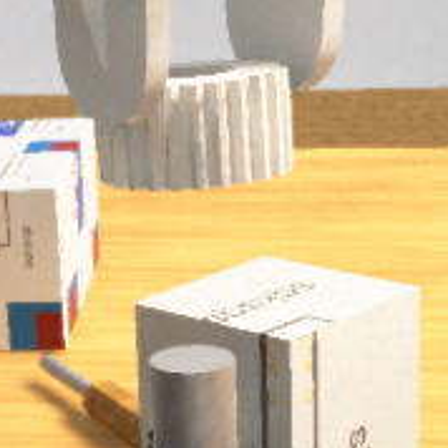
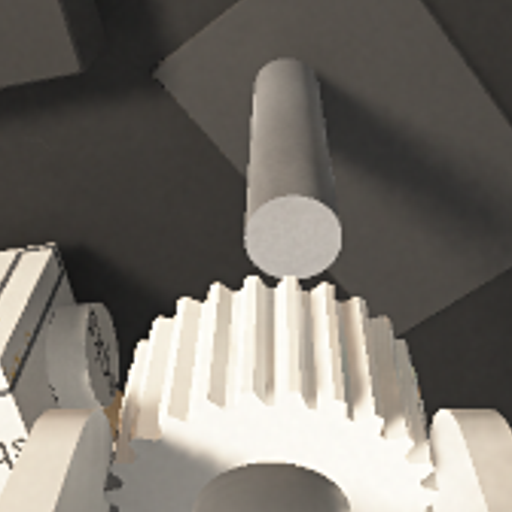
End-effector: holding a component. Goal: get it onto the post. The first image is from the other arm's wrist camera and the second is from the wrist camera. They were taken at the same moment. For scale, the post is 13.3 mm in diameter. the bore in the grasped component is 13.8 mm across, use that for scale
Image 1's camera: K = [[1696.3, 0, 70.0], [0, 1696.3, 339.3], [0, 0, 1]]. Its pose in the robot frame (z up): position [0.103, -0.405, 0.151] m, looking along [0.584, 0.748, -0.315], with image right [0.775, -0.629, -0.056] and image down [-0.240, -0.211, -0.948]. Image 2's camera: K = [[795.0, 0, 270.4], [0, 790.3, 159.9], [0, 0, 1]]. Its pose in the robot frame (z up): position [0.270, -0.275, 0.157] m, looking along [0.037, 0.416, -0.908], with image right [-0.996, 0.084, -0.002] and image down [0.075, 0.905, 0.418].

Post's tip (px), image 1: (192, 359)
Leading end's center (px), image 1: (196, 172)
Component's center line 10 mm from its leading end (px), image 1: (191, 106)
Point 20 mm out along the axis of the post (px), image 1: (188, 235)
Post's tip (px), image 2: (293, 238)
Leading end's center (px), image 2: (272, 390)
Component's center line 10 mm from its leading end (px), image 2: (272, 468)
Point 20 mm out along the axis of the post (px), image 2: (297, 328)
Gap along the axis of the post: 29.1 mm
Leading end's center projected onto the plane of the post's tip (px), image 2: (272, 245)
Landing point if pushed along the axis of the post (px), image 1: (202, 353)
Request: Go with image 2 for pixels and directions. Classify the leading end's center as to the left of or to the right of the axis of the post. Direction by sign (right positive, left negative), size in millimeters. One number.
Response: -2.8
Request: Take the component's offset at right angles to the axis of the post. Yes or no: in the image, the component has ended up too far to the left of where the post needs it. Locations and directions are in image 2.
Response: Yes
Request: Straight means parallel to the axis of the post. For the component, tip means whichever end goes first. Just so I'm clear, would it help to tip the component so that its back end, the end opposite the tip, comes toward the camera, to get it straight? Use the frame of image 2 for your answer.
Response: Yes
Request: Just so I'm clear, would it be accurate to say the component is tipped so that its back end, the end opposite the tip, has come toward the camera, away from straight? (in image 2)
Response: No
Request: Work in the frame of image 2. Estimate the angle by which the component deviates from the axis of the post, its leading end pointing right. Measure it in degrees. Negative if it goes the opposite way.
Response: 0
